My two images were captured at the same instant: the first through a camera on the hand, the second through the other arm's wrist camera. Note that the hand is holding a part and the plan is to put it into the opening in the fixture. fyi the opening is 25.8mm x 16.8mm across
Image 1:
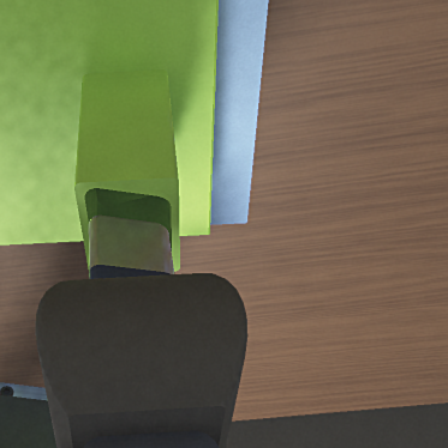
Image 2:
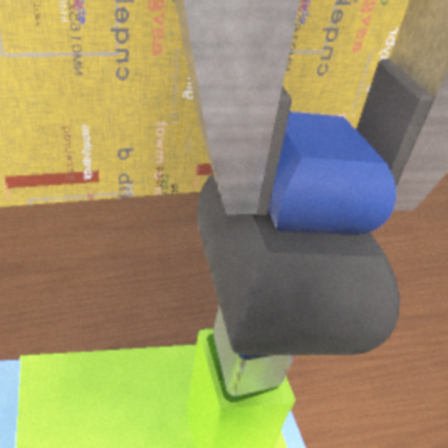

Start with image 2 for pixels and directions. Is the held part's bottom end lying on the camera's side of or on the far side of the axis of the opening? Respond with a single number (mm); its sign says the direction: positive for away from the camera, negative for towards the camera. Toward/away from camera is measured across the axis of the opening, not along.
-2.8

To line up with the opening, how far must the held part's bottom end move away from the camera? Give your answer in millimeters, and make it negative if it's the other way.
2.8

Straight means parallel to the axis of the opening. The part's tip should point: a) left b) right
b

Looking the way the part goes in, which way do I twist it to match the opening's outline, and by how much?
Counterclockwise, 3°

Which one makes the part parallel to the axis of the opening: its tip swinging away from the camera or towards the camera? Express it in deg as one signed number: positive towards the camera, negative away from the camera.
-2

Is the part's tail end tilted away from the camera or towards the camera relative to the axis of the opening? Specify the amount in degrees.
away, 2°
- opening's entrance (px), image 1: (130, 230)
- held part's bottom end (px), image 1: (129, 253)
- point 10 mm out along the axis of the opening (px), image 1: (131, 269)
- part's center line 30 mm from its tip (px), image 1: (140, 389)
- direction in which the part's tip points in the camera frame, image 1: [-0.05, -0.66, 0.75]
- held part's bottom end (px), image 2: (247, 362)
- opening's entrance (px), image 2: (244, 364)
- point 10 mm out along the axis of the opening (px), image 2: (251, 337)
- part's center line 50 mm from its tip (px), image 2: (315, 163)
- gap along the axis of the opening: 3.7 mm
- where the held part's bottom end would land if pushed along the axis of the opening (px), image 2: (244, 371)
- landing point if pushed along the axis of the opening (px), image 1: (128, 239)

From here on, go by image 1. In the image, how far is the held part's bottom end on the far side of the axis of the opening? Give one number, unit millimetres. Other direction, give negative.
2.8

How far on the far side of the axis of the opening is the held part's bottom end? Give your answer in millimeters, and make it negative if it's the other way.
2.8
